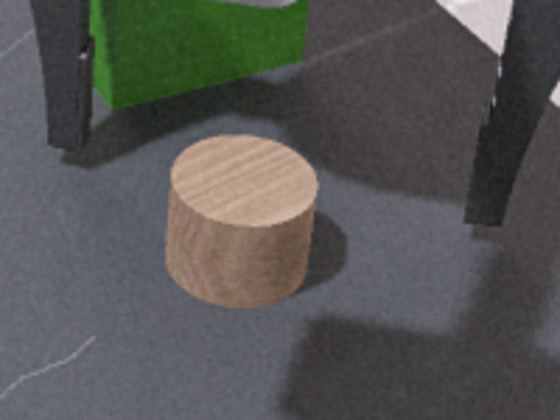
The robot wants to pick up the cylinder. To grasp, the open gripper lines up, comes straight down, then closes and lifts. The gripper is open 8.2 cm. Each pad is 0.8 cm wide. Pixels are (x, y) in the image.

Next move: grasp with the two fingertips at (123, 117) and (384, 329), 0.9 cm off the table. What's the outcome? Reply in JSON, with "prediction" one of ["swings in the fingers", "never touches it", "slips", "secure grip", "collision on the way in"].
{"prediction": "secure grip"}
